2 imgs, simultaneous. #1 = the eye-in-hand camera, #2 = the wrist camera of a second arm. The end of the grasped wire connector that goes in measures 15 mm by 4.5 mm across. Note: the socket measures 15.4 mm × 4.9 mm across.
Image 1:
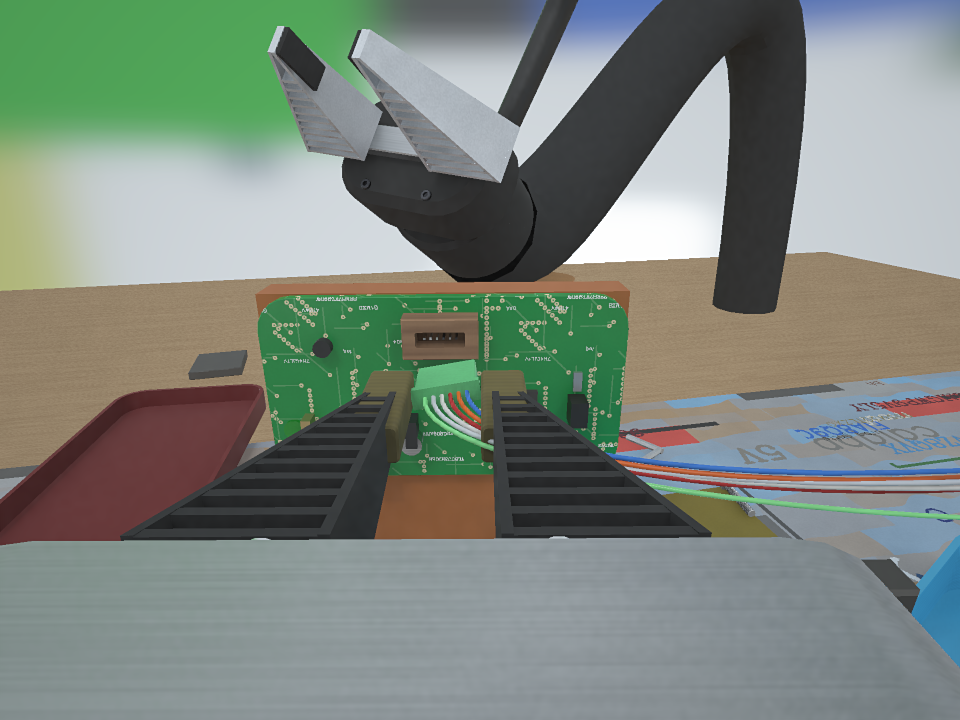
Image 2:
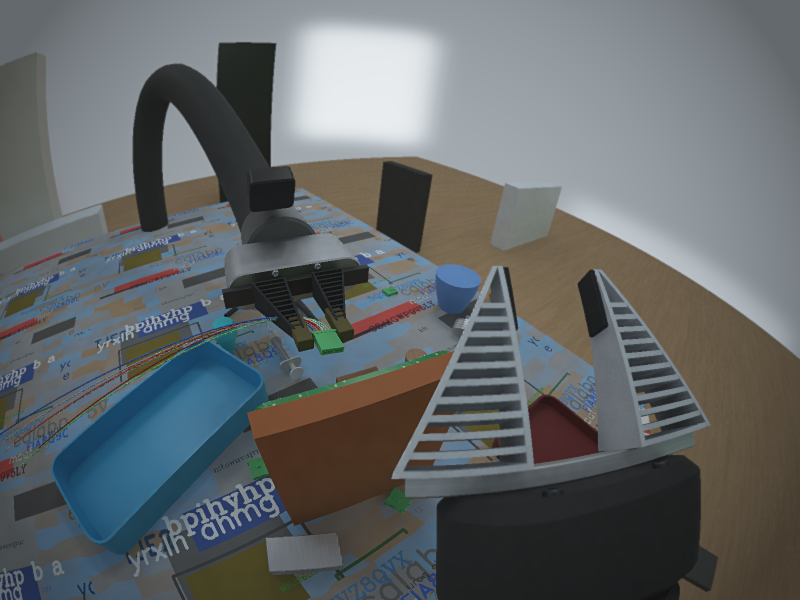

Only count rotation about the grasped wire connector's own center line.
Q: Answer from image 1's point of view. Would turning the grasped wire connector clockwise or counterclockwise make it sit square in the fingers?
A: clockwise

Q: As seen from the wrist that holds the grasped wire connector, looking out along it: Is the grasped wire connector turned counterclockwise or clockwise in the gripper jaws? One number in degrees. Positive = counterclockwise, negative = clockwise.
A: 9

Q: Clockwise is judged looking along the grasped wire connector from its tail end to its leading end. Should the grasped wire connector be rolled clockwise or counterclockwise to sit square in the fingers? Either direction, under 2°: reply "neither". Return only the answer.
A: clockwise

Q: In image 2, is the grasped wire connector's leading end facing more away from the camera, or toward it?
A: toward

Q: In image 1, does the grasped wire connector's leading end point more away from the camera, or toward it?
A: away
